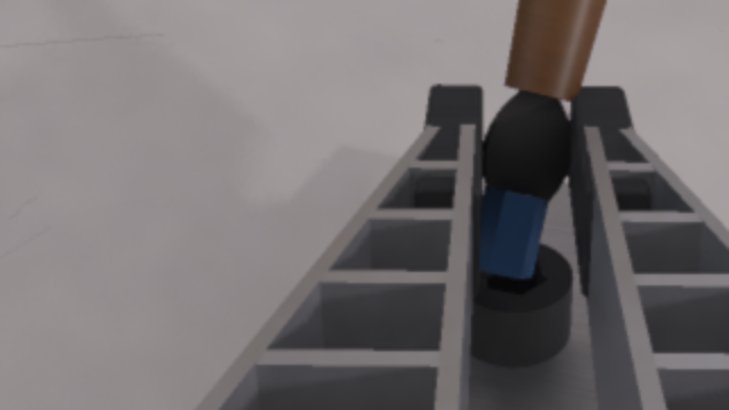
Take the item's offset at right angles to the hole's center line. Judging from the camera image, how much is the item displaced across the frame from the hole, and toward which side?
2 mm toward the left

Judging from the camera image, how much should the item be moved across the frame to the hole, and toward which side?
2 mm toward the right

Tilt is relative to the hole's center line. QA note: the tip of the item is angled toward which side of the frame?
Left

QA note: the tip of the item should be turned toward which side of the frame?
Right

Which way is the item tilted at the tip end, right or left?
Left

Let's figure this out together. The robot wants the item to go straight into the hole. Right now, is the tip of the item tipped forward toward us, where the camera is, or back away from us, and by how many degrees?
Forward toward us, 28 degrees.

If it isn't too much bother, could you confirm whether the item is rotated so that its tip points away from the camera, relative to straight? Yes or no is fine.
No

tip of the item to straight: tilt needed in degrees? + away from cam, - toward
+28°

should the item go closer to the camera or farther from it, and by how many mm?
farther from the camera, 3 mm
